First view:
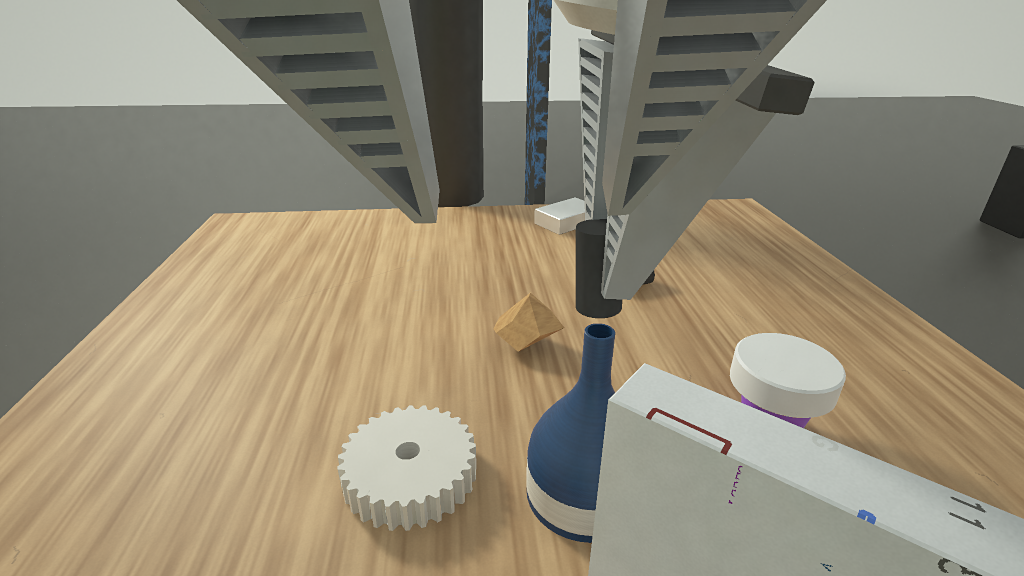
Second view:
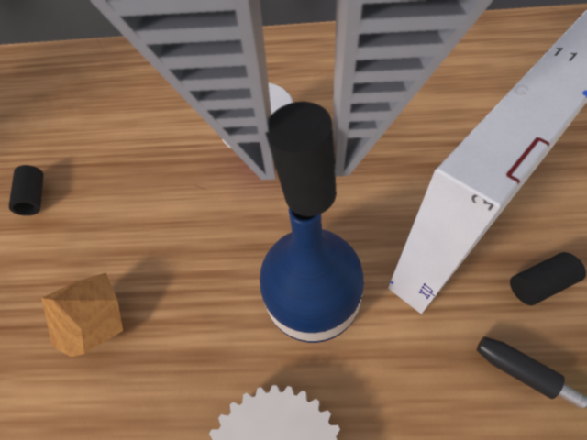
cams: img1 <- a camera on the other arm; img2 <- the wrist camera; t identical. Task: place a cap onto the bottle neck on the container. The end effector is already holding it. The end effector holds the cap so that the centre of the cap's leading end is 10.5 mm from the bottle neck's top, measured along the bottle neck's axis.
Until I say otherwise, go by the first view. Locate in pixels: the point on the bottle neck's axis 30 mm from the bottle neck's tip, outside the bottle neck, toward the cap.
(607, 250)
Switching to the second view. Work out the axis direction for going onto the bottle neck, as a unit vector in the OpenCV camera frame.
[0.07, 0.52, 0.85]
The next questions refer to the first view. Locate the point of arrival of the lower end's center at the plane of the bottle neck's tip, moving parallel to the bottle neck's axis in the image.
(596, 334)
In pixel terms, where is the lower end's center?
(598, 307)
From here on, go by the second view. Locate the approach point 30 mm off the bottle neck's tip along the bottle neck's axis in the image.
(298, 141)
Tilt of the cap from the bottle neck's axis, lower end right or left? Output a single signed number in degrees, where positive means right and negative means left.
3
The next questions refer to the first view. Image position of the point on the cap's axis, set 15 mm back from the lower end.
(599, 265)
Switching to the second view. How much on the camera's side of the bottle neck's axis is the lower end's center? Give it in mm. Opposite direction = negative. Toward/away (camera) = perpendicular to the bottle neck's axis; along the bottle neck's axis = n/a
1.9
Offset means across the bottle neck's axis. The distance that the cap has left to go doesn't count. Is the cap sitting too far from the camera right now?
No
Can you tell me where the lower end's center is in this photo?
(310, 194)
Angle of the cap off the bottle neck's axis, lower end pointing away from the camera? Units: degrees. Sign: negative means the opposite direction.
3
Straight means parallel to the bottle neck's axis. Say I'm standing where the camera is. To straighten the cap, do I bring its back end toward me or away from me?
Away
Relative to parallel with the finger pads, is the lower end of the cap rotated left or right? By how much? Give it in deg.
right, 5 degrees
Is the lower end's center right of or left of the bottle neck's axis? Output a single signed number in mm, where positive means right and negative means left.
2.0
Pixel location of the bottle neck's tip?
(304, 209)
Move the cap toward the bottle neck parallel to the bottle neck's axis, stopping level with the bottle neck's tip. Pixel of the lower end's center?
(311, 213)
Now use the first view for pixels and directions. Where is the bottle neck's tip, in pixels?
(599, 331)
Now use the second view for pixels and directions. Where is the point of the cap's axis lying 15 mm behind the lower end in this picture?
(304, 161)
